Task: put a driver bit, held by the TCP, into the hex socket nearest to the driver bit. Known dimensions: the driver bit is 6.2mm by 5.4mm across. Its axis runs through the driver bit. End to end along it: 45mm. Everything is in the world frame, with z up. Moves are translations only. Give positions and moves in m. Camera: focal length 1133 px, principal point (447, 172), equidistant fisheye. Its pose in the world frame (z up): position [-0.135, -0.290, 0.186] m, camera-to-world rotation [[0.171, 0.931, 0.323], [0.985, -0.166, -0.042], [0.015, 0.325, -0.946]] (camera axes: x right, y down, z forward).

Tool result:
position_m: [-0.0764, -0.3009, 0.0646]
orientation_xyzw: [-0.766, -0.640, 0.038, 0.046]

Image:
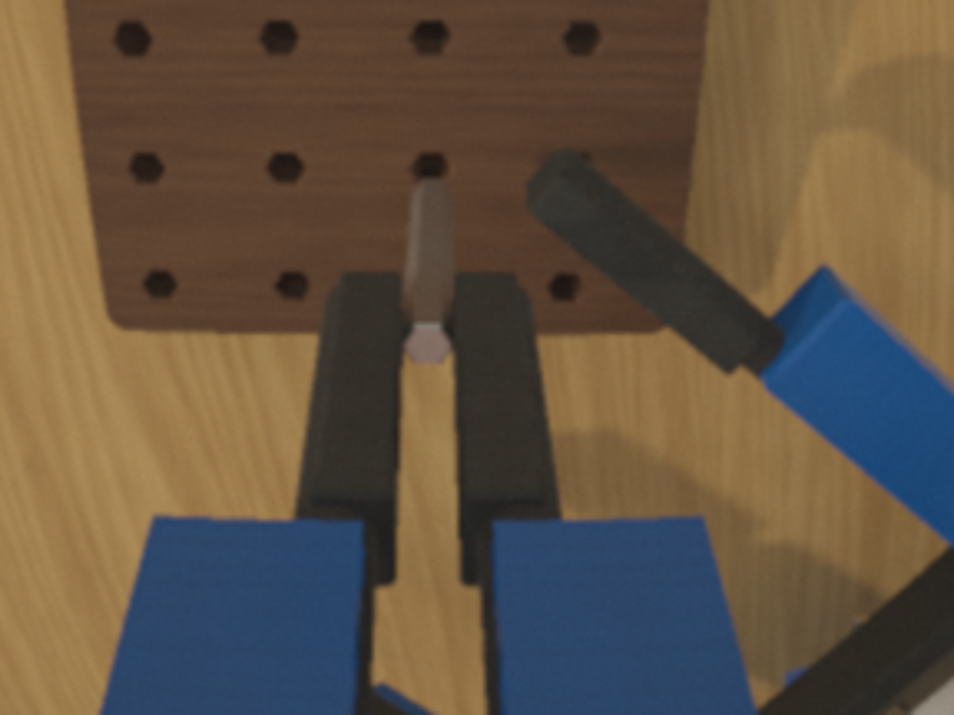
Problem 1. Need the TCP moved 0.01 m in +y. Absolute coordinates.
[-0.0764, -0.2909, 0.0646]
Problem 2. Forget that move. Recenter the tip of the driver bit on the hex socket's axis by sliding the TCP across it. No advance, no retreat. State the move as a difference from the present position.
[0.0010, -0.0005, -0.0001]
